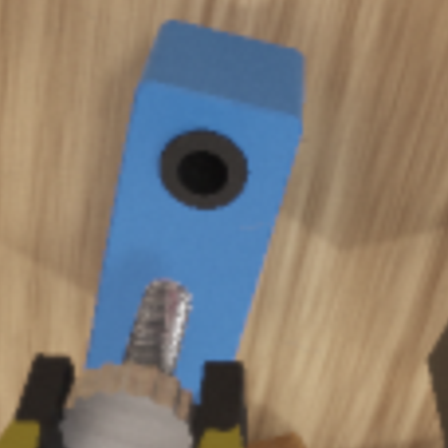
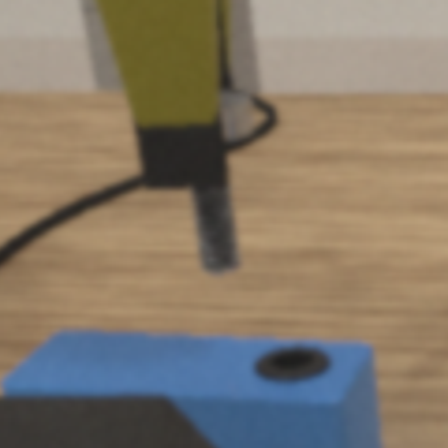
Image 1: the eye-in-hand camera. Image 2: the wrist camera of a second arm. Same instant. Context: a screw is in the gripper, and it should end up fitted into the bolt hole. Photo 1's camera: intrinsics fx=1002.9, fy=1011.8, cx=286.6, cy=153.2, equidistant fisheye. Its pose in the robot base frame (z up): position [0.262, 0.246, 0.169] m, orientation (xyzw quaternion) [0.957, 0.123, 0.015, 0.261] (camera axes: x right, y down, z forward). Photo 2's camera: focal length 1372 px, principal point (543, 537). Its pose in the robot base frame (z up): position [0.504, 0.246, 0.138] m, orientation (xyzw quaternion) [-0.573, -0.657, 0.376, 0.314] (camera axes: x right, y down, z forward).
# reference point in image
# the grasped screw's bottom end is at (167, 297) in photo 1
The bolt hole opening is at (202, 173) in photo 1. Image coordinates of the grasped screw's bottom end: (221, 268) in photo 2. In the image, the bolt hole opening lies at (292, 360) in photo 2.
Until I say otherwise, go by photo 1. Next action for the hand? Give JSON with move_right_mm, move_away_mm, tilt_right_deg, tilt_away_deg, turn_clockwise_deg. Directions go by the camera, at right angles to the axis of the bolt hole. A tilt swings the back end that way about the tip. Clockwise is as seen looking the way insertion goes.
{"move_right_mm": 1.4, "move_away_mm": -12.4, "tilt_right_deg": 3, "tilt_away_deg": -1, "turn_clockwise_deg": 0}
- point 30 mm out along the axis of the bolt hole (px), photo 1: (180, 284)
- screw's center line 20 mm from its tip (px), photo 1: (143, 385)
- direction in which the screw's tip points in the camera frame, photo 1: [0.08, -0.51, 0.86]
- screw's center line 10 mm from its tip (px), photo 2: (214, 216)
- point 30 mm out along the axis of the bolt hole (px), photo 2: (274, 212)
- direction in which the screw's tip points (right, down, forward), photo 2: [0.03, 0.88, 0.48]
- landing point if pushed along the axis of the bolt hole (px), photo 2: (234, 355)
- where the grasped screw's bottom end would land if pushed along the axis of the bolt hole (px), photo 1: (181, 231)
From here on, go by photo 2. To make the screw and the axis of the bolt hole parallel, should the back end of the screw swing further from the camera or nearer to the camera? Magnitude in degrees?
2.7 degrees nearer
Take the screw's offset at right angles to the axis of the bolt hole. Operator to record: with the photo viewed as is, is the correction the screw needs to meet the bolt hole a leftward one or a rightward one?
Rightward
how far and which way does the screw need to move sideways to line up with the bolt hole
11.1 mm right
